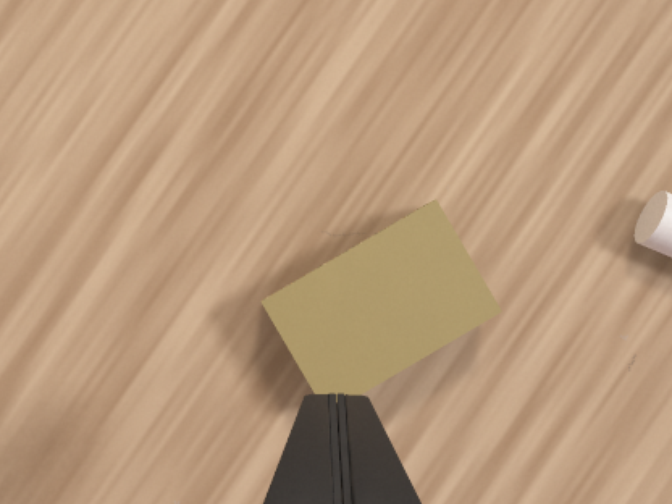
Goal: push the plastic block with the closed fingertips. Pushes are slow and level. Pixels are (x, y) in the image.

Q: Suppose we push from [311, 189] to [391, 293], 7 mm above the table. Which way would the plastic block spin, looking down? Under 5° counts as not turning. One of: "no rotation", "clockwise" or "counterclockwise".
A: clockwise

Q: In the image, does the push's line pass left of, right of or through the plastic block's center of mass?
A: Right of it

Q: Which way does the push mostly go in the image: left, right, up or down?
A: down
